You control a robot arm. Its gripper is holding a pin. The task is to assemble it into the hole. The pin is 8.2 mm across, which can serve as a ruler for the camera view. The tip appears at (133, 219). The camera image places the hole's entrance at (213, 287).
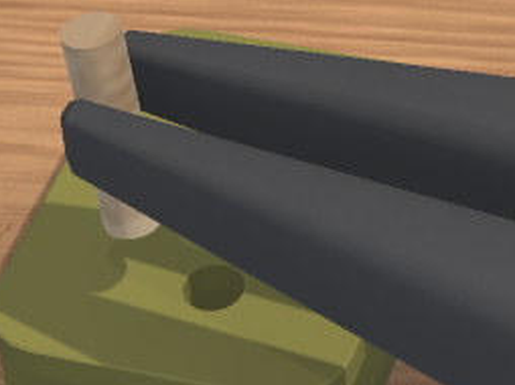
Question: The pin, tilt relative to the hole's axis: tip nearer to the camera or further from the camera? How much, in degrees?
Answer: 7° nearer

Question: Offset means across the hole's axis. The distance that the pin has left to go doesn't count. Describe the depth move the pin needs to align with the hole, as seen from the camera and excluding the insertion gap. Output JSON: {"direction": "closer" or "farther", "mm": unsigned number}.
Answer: {"direction": "closer", "mm": 4.0}

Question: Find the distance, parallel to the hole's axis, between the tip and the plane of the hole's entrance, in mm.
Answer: 12.2 mm

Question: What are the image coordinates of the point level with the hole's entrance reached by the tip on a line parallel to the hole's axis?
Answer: (143, 279)

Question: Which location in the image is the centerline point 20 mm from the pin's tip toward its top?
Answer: (108, 106)

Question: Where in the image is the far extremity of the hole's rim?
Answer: (209, 265)

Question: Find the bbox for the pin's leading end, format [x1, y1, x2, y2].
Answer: [104, 200, 163, 239]

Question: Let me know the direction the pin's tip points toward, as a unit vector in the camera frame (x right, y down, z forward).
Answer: [0.08, 0.83, 0.55]

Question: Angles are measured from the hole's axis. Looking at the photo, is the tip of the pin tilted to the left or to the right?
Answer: To the right.
